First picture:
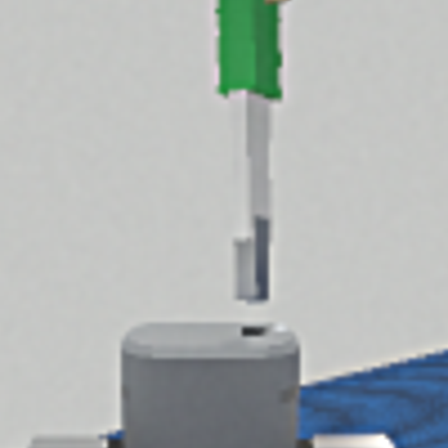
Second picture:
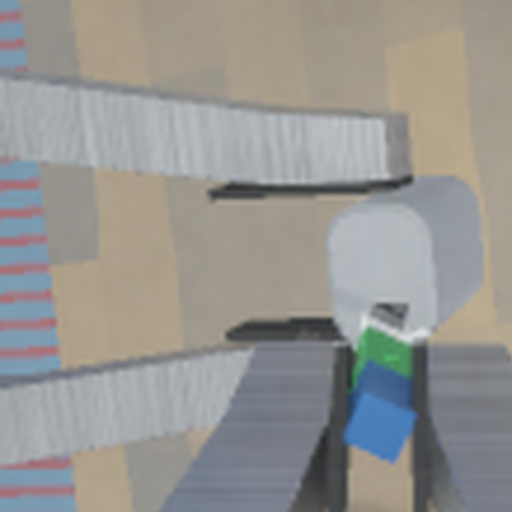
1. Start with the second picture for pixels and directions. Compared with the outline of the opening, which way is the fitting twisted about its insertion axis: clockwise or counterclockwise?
It's twisted clockwise.
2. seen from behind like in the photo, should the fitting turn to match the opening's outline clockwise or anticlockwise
anticlockwise
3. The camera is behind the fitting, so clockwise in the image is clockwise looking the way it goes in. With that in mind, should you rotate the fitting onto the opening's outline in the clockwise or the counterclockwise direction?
Rotate it in the counterclockwise direction.
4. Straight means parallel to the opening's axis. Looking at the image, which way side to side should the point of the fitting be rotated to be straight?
Right
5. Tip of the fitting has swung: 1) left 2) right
1
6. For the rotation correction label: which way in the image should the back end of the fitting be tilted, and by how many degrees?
Left, 16°
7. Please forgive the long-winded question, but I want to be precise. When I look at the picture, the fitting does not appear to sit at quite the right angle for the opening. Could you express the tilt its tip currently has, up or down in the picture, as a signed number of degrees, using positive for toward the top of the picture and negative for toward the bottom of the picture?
-3°
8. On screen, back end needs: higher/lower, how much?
Lower, 3°
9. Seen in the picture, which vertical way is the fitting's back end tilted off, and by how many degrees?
Up, 3°
